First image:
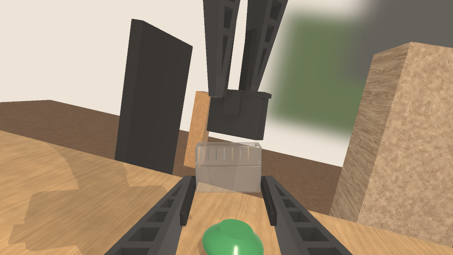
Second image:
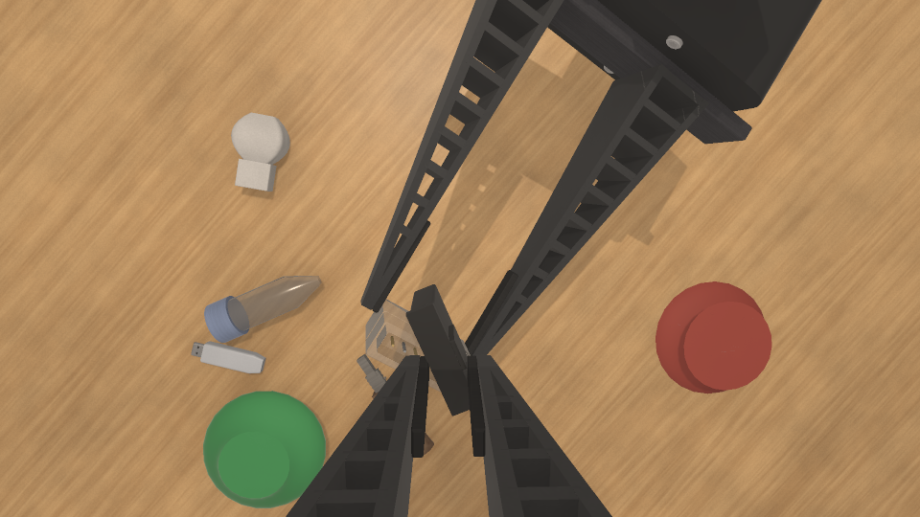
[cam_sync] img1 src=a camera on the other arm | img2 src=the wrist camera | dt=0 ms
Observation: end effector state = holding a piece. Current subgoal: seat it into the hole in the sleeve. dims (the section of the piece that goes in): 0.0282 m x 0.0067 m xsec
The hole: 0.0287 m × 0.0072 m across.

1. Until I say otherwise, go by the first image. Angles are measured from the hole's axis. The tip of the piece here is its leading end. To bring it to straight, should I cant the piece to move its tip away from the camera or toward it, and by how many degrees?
Tip away from the camera, 5°
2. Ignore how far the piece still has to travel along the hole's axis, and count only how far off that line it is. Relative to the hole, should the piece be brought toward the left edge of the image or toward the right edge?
It should be brought toward the left edge.
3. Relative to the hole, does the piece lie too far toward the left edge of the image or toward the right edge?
It lies too far toward the right edge.
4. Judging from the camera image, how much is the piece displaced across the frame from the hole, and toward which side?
2.5 mm toward the right
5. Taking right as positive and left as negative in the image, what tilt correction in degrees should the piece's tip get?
7°
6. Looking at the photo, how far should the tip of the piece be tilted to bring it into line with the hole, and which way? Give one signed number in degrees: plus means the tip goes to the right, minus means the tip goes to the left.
7°
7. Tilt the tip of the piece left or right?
Right
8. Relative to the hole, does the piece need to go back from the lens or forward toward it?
Back from the lens, 13.6 mm.
